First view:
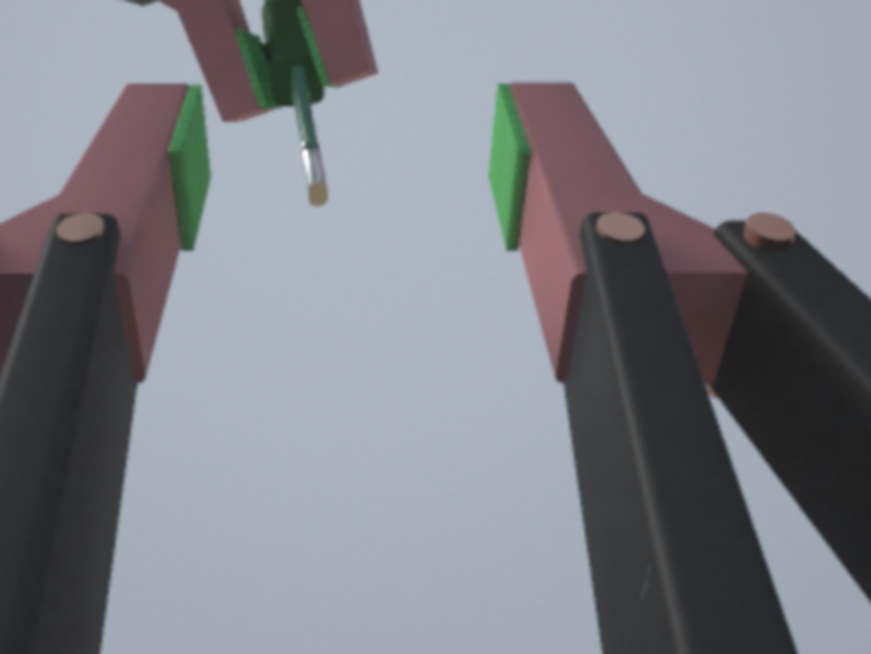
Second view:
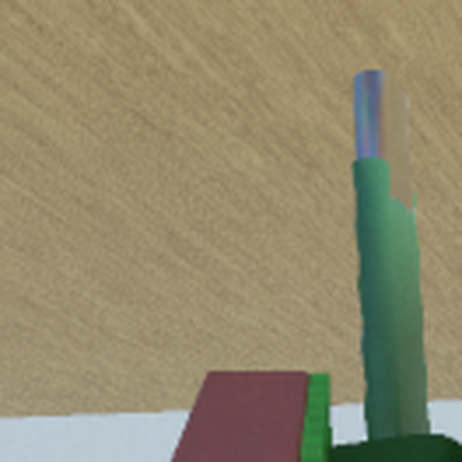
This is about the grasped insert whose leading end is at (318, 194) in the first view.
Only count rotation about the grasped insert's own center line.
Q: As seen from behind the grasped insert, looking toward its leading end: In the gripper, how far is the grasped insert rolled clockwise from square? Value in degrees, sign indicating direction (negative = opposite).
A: -20
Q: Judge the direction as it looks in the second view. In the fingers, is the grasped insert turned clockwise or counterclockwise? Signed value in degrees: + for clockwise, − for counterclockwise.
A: -20
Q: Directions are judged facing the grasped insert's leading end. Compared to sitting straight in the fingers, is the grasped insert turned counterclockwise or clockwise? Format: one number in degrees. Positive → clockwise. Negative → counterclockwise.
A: 20
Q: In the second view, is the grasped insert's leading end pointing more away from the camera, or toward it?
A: Away
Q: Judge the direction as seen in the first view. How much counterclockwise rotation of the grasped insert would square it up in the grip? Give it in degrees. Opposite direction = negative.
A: 20
